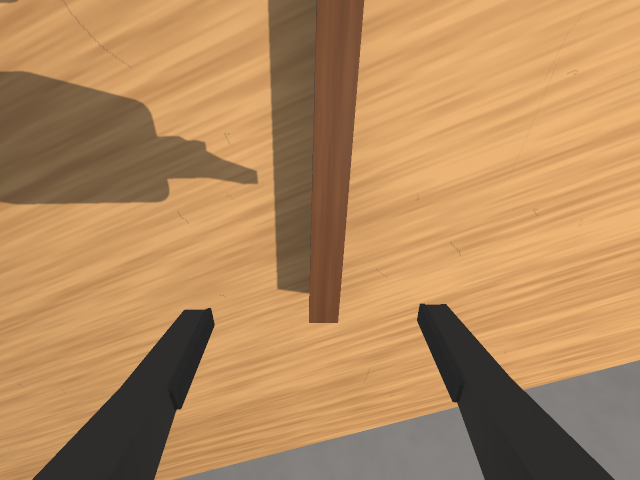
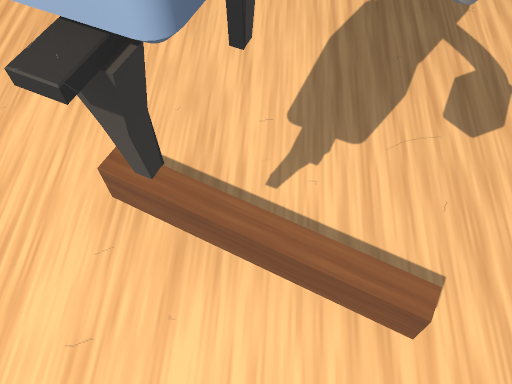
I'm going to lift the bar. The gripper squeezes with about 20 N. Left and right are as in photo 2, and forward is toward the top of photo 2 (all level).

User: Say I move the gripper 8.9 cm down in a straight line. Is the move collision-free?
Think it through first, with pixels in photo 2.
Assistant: Path of the gripper's tip: (199, 99) to (218, 213)
Height above the table: 9.5 cm to 0.6 cm
Nothing is in the way.
Answer: Yes.
